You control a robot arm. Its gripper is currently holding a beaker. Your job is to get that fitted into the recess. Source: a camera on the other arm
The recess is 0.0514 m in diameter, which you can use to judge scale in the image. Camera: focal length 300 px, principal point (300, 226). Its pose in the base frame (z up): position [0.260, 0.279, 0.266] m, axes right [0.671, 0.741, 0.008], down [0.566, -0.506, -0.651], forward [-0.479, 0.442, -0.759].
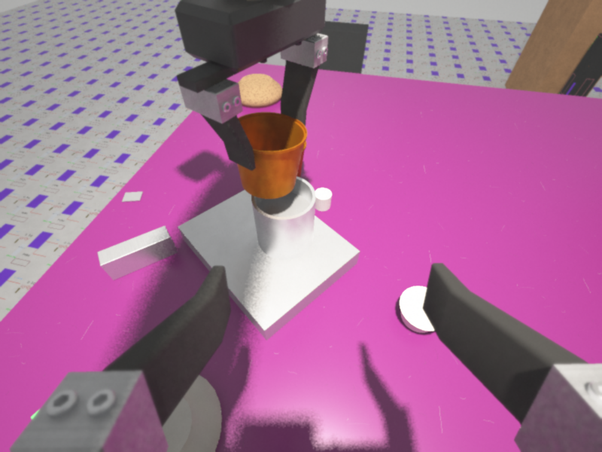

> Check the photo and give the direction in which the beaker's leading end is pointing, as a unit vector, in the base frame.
[0.00, -0.09, -1.00]

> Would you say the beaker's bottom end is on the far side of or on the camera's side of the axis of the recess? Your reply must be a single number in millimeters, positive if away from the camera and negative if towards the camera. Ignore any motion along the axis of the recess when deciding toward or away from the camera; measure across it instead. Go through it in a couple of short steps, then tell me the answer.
Leading end at (268, 181), recess at (283, 195)
Gap along the axis ≈ 7.7 mm
Pushed straight in, it lands at (269, 187)
Its miss has a component of 8.7 px away from the camera
Scale that way ≈ 0.76 px/mm
Offset = 8.7 / 0.76 = 11.4 mm
Answer: 11.4

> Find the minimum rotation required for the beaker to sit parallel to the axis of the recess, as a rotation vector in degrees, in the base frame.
[5, 0, 0]

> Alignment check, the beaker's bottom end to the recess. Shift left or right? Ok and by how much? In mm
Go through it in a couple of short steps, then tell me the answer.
Leading end at (268, 181), recess at (283, 195)
Gap along the axis ≈ 7.7 mm
Pushed straight in, it lands at (269, 187)
Its miss has a component of 13.8 px left
Scale that way ≈ 1.12 px/mm
Offset = 13.8 / 1.12 = 12.3 mm
Answer: 12.3 mm right

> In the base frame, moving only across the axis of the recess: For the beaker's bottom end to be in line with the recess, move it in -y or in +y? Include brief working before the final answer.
Move right ≈ 12.3 mm, along [0.59, 0.81, 0.00]
Move away from the camera ≈ -11.4 mm, along [-0.81, 0.59, 0.00]
y: 12.3 × 0.81 + -11.4 × 0.59 = 3.2 mm
Answer: +y

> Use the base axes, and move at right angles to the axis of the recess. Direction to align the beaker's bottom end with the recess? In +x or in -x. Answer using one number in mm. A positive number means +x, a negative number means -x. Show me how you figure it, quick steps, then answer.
Move right ≈ 12.3 mm, along [0.59, 0.81, 0.00]
Move away from the camera ≈ -11.4 mm, along [-0.81, 0.59, 0.00]
x: 12.3 × 0.59 + -11.4 × -0.81 = 16.5 mm
Answer: 16.5

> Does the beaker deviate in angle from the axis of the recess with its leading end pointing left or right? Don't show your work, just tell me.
left
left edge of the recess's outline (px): (254, 197)
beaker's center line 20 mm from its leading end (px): (268, 162)
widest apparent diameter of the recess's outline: 58 px
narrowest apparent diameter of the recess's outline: 40 px
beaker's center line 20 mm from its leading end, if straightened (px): (266, 163)
